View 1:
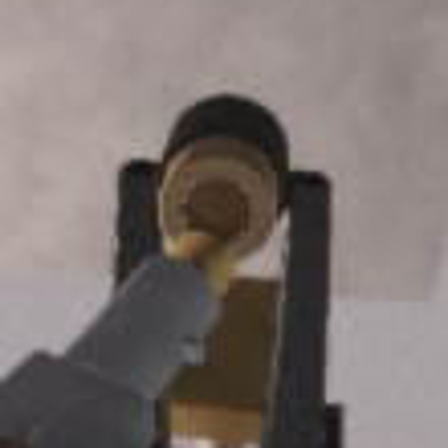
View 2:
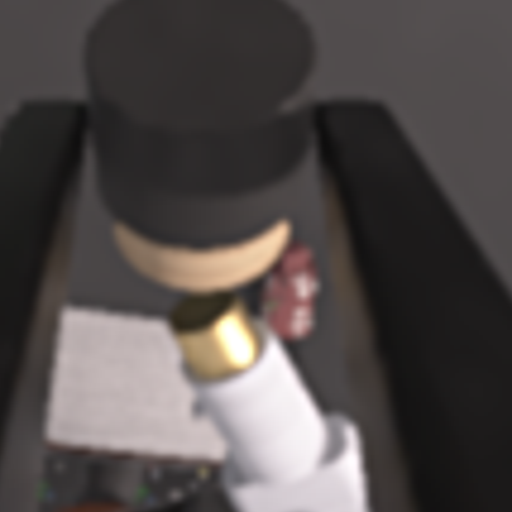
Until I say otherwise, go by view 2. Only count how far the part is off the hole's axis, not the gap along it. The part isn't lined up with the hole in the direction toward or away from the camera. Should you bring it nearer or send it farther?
Nearer
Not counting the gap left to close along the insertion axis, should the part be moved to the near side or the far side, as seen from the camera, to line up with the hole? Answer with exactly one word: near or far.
near
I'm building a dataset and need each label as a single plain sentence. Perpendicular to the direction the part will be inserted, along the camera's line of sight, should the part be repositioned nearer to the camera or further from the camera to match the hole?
It should be repositioned nearer to the camera.
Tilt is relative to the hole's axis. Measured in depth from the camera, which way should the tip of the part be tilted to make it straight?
Toward the camera
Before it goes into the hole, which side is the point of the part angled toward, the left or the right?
It's angled toward the left.
